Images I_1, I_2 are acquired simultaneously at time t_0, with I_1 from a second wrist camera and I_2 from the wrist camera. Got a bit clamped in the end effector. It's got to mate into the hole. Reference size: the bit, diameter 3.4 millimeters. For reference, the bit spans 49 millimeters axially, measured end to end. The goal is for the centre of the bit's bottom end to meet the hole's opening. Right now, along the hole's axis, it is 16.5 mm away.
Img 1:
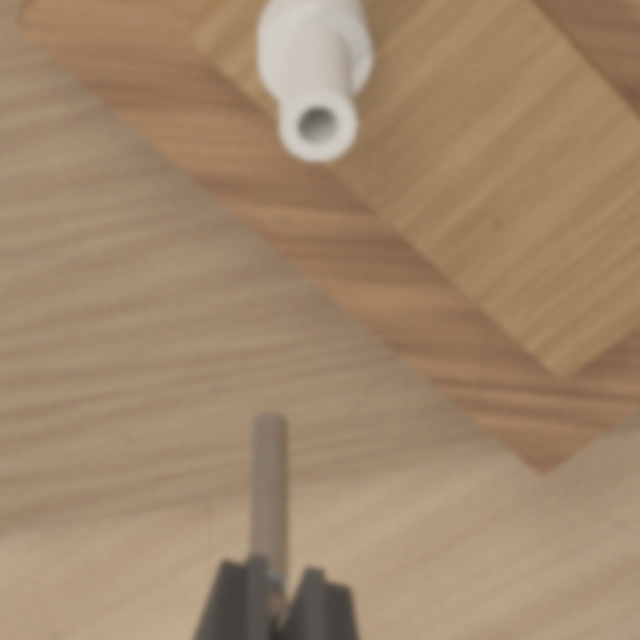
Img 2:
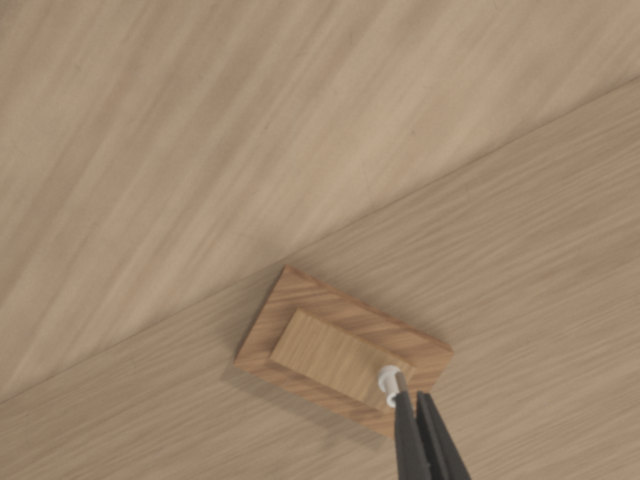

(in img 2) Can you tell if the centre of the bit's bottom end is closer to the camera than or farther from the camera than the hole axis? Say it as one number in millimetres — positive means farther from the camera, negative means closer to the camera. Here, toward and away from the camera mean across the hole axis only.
-21
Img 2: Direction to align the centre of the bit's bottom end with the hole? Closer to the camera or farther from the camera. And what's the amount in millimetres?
21 mm farther
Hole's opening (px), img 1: x=317, y=125
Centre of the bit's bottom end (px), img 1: x=270, y=423
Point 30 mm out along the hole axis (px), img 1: x=326, y=315
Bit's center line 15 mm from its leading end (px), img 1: x=269, y=531
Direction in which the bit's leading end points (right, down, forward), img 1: [0.01, -0.73, 0.69]
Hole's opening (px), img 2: x=395, y=400
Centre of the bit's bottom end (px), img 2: x=399, y=374
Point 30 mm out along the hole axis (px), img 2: x=406, y=448
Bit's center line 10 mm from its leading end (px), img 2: x=403, y=389
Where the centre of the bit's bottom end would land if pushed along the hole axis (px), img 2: x=393, y=353
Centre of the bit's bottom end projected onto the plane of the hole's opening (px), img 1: x=269, y=321
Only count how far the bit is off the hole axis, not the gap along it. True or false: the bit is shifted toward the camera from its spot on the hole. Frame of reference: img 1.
False
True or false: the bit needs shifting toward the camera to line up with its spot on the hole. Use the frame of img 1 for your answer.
True
